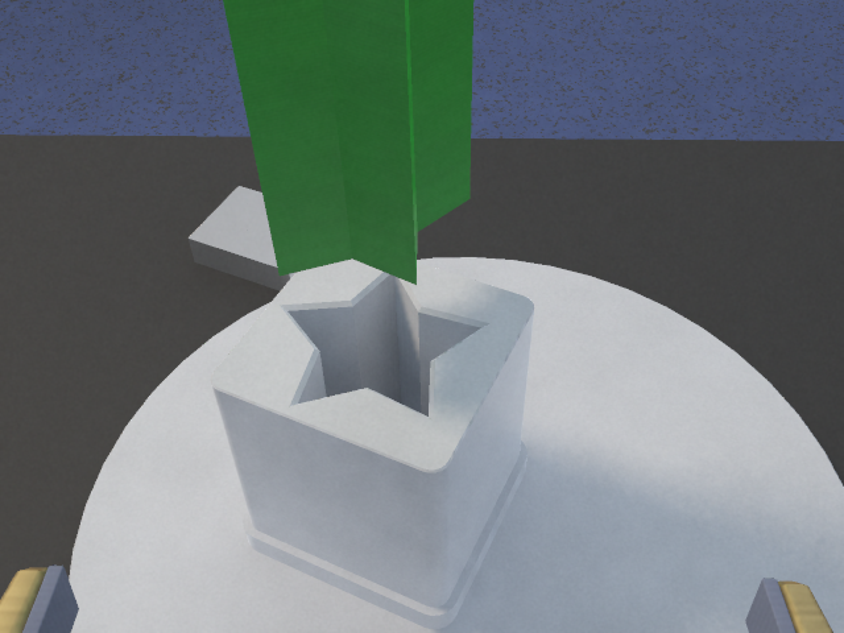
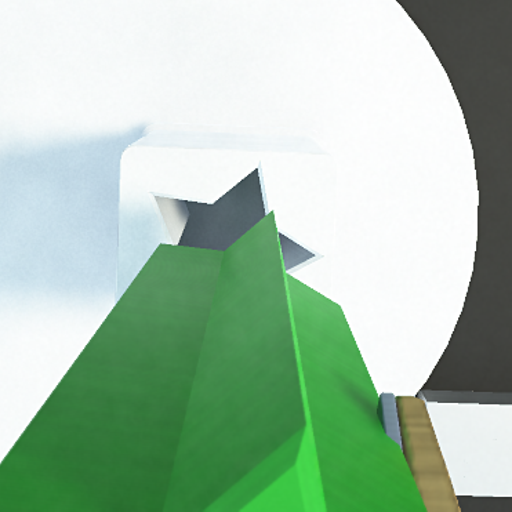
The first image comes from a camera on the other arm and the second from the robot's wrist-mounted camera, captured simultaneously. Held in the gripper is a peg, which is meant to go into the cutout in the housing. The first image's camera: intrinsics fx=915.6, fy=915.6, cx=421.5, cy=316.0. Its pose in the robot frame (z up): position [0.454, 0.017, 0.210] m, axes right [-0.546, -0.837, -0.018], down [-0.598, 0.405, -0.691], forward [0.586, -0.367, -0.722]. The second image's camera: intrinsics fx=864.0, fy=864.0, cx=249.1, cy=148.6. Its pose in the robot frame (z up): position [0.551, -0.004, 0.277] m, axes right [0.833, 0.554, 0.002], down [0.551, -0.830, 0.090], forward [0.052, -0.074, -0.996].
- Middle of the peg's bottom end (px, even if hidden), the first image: x=362, y=220
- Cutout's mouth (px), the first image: x=377, y=339
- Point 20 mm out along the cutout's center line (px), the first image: x=372, y=271
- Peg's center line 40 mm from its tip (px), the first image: x=344, y=40
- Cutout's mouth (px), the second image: x=225, y=252
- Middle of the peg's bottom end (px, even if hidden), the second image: x=240, y=302
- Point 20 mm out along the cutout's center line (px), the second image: x=223, y=271
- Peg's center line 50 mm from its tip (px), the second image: x=234, y=372
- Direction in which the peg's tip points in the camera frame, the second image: [0.01, -0.05, 1.00]
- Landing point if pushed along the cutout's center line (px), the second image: x=241, y=272
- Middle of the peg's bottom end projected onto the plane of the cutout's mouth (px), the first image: x=370, y=319
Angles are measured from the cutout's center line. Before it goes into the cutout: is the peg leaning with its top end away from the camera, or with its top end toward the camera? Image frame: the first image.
toward
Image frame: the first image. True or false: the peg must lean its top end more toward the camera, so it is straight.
False
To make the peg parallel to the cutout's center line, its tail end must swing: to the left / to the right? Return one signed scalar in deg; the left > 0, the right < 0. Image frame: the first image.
-1
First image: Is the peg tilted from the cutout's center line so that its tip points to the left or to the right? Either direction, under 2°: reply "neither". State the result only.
neither
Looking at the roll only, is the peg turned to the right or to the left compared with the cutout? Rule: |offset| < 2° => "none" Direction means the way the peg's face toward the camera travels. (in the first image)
none
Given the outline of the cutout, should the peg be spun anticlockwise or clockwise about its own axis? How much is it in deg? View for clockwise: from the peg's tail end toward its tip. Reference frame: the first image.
Clockwise, 1°
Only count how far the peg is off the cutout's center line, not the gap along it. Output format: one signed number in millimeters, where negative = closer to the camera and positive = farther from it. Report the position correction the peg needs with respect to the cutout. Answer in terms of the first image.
-6.3
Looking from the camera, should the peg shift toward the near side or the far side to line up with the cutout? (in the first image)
Near side
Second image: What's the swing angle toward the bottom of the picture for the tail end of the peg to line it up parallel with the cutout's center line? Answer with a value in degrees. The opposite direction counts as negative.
3
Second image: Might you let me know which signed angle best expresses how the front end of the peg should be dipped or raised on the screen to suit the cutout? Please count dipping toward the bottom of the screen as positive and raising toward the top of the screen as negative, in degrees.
-3°
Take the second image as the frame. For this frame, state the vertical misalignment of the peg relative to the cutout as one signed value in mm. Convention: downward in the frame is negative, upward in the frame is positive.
-5.0 mm
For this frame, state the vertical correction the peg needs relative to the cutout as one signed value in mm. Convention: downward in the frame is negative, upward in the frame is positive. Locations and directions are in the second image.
+5.0 mm
